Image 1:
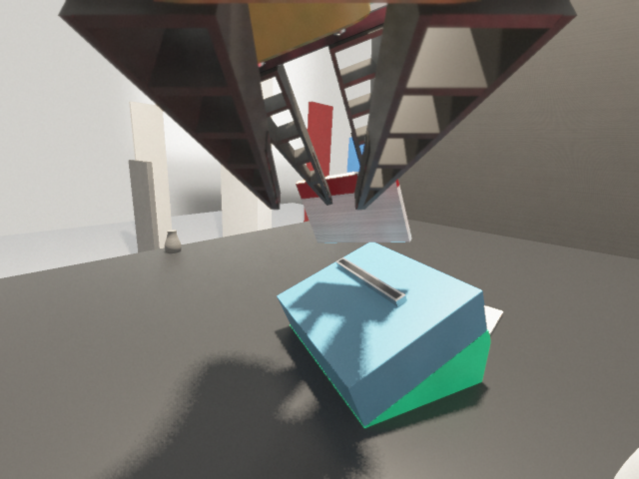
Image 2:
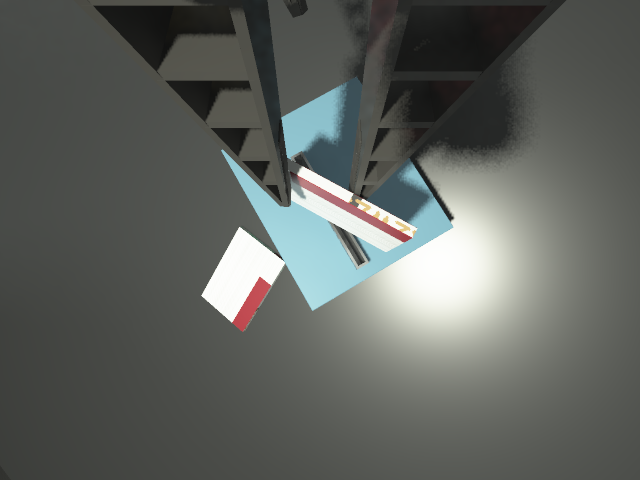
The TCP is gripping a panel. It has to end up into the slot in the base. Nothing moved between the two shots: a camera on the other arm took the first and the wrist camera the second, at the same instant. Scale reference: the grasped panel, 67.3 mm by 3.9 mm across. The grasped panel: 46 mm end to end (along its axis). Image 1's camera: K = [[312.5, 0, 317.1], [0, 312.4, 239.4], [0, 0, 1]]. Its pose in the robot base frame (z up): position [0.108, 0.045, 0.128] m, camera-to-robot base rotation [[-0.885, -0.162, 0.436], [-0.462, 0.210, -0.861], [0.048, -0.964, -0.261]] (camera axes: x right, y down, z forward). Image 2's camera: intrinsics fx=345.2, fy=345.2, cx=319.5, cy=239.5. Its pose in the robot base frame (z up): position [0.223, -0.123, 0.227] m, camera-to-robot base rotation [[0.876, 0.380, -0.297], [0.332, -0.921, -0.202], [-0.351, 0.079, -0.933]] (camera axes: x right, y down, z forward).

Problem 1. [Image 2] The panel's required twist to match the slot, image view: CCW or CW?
CW

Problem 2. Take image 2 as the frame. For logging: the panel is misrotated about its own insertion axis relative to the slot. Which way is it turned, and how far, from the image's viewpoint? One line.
counterclockwise 31 degrees

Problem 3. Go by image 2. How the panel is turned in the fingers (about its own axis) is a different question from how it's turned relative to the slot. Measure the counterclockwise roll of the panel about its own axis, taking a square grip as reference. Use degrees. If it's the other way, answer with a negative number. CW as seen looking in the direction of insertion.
-29

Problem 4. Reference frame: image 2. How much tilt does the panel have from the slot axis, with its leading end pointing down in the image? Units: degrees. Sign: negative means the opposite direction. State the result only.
0

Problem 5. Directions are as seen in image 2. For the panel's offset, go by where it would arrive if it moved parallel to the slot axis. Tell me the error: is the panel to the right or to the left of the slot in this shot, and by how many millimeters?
To the left, 3.0 millimeters

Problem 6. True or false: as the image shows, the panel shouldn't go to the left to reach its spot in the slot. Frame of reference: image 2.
True

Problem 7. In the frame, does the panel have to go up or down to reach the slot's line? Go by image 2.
It has to go up in the frame.

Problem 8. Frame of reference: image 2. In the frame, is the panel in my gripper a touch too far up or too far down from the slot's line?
down
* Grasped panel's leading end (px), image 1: (360,241)
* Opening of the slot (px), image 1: (365,275)
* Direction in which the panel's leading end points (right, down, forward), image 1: [0.32, 0.85, 0.41]
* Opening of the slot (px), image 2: (328,208)
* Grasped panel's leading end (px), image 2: (323,213)
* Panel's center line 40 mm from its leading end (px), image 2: (324,189)
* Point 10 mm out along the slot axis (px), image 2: (329,204)
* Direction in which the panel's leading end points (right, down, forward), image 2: [0.00, 0.14, 0.99]
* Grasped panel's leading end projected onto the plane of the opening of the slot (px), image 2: (323,222)
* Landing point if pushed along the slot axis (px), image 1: (369,268)
